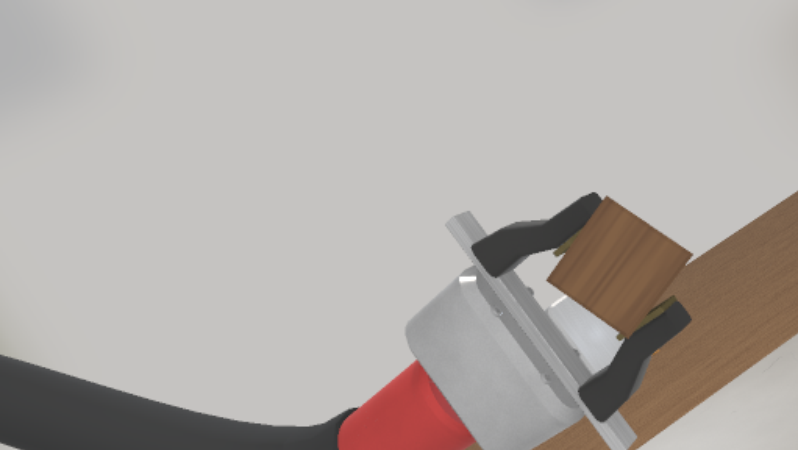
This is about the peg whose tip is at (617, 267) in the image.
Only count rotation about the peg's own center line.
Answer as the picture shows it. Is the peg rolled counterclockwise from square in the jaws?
Yes
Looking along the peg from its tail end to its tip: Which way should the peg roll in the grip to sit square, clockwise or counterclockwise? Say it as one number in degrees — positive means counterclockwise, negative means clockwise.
18
